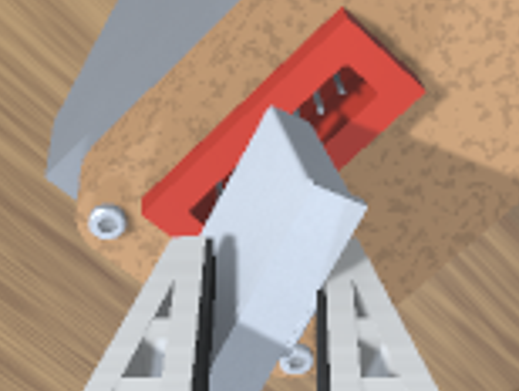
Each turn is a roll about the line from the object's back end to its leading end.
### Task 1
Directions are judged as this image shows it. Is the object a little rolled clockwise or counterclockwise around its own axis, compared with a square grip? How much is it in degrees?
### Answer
clockwise, 28°
